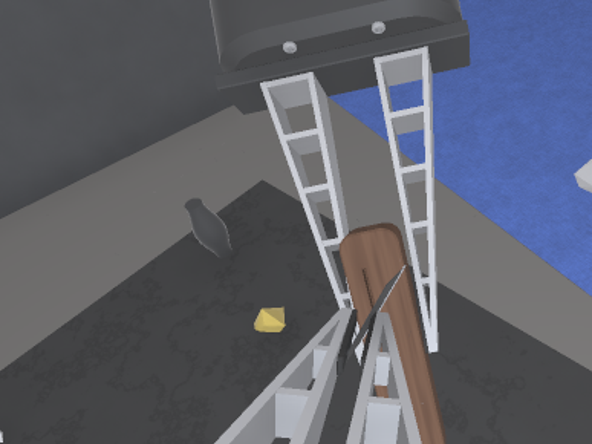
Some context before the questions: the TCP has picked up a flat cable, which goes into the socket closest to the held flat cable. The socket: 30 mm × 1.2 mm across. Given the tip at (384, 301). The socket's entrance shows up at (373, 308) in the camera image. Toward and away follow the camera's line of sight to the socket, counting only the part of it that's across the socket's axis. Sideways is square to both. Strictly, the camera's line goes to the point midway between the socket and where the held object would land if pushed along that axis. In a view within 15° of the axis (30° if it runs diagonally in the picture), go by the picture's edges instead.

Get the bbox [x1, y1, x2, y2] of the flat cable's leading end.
[364, 266, 404, 334]
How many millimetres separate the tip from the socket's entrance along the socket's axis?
7.9 mm
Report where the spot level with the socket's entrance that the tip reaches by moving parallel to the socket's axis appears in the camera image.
(386, 295)
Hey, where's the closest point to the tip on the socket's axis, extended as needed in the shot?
(370, 315)
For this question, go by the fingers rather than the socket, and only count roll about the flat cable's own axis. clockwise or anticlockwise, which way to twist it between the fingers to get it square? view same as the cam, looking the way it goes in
anticlockwise
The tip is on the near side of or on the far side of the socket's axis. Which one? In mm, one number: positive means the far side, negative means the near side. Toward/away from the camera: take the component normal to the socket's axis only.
-6.6
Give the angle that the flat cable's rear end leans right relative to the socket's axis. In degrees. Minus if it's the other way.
-4
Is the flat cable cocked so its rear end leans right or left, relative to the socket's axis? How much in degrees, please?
4° left
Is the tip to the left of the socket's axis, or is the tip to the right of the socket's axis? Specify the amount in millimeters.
2.7 mm right
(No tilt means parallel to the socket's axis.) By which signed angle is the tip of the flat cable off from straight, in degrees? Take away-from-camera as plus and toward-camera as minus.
+6°
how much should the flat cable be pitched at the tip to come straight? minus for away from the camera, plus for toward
+6°
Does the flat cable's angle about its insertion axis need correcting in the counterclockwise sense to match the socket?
Yes.
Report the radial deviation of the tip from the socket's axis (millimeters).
7.1
